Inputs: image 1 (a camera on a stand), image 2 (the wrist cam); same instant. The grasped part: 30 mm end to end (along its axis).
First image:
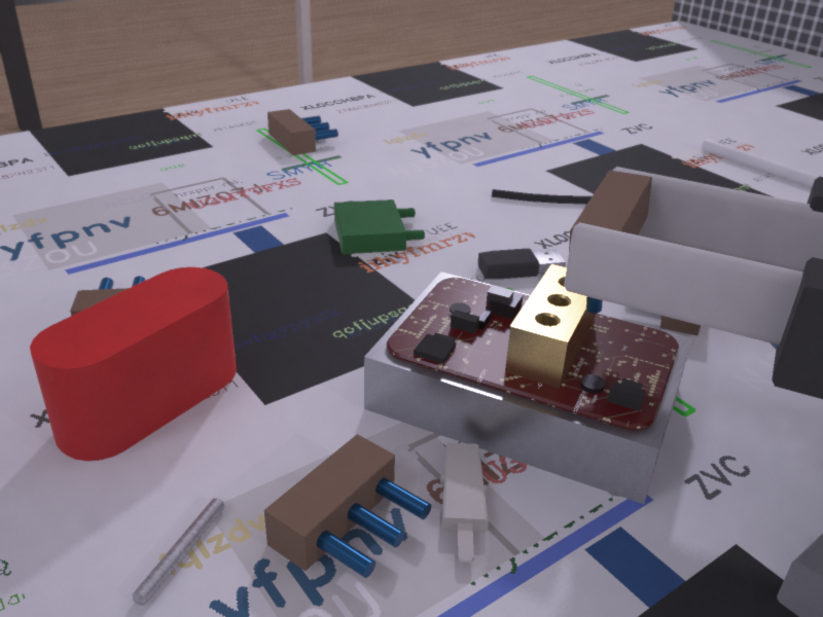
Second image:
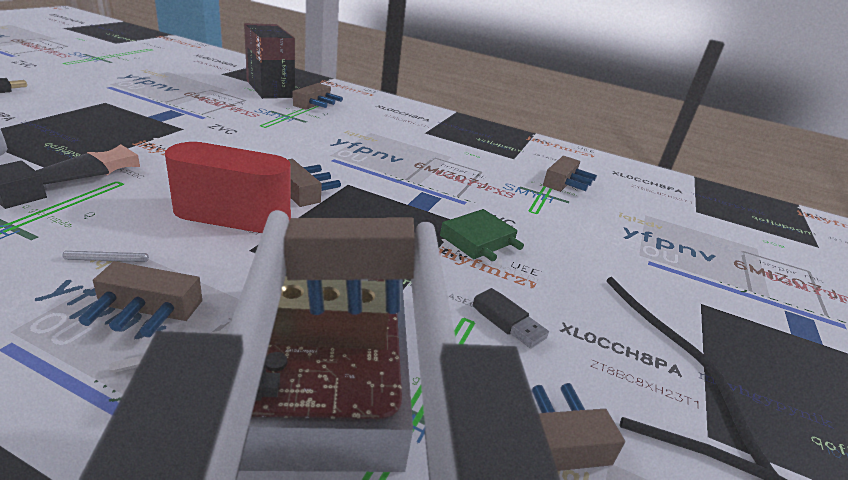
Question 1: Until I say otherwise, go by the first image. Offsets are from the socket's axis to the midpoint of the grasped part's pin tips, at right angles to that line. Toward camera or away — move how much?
7.1 mm toward the camera.
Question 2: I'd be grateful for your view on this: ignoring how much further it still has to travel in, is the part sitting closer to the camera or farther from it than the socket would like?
farther
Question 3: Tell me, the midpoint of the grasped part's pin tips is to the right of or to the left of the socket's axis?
right
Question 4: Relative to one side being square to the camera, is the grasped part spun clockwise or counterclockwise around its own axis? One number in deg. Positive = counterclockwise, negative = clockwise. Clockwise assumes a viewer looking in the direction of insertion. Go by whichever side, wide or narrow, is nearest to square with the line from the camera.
-14
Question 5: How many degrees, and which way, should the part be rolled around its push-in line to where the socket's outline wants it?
2° counterclockwise.
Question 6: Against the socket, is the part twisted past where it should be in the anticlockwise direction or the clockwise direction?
clockwise
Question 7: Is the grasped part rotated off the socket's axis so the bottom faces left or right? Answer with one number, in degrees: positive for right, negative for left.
5
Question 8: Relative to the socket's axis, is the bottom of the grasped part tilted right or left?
right
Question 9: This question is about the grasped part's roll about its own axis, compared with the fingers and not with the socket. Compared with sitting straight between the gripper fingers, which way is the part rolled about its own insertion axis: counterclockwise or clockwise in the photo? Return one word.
clockwise
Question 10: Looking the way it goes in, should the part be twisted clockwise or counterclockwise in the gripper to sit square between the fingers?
It should be twisted counterclockwise in the gripper.
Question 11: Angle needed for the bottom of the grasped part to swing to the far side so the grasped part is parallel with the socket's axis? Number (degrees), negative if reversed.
-6
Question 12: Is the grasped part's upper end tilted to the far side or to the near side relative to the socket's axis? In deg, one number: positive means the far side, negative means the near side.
-6
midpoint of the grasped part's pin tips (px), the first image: x=605, y=286
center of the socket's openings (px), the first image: x=559, y=300
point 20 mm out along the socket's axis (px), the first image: x=568, y=242
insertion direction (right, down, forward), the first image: [-0.03, 0.84, 0.54]
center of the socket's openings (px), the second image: x=328, y=293
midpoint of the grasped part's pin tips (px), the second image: x=355, y=310
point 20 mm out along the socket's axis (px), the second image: x=330, y=244
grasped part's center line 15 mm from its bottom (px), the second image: x=352, y=270
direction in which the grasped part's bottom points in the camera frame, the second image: [-0.02, 0.88, 0.48]
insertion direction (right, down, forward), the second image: [-0.13, 0.84, 0.53]
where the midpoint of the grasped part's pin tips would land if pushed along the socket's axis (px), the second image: x=354, y=317
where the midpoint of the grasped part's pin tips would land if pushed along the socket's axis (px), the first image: x=603, y=295
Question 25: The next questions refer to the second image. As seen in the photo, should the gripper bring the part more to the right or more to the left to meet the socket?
It should bring it more to the left.
